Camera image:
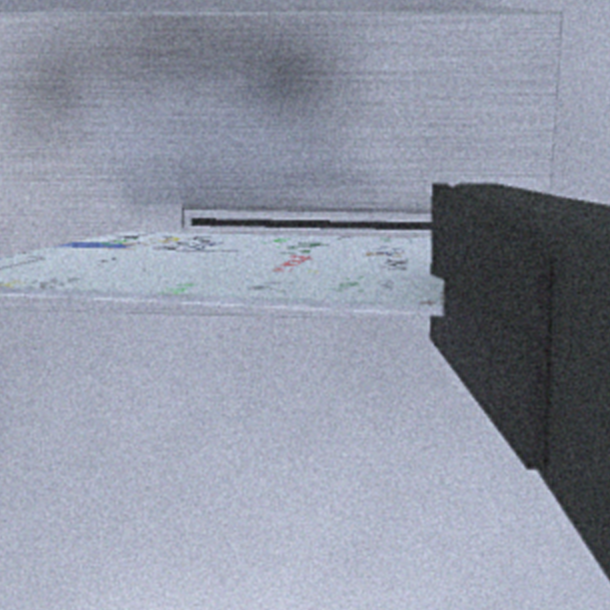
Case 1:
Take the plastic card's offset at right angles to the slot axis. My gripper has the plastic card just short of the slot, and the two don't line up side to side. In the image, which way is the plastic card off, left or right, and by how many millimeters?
Left, 13.2 mm

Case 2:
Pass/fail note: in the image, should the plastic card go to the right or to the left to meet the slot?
To the right

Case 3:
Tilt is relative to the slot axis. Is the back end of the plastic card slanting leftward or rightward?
It slants leftward.

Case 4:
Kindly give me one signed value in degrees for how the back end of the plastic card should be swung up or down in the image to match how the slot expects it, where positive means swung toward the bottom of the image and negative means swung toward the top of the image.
+9°

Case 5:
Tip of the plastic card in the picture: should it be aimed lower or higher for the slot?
higher

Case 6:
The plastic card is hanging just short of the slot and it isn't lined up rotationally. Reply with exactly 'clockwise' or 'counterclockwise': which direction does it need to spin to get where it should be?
clockwise

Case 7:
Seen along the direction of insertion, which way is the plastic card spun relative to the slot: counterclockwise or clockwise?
It's spun counterclockwise.
